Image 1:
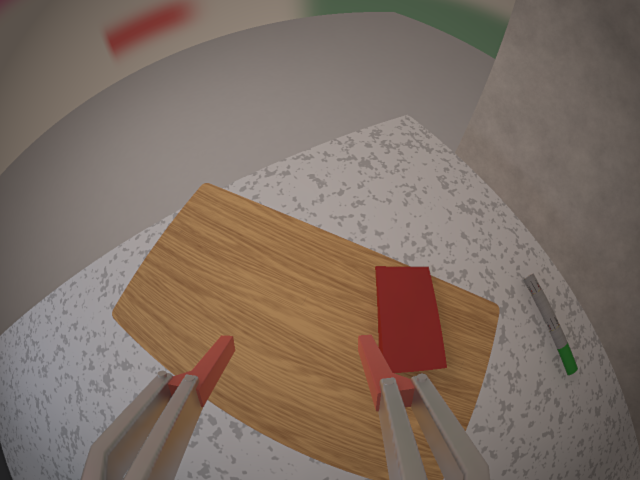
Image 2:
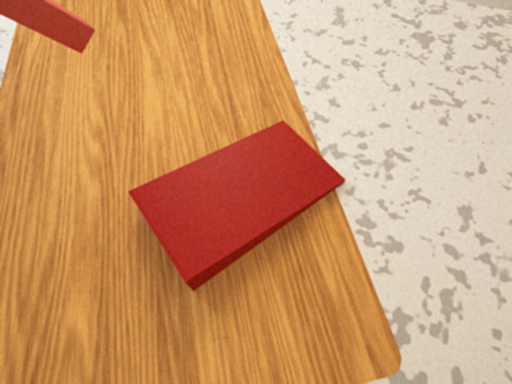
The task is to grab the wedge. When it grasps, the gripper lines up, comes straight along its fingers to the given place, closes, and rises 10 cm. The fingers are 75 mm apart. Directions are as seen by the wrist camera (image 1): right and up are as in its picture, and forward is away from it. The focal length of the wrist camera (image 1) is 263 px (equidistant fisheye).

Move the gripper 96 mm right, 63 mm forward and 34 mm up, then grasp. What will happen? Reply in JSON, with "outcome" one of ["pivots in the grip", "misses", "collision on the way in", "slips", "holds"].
{"outcome": "misses"}
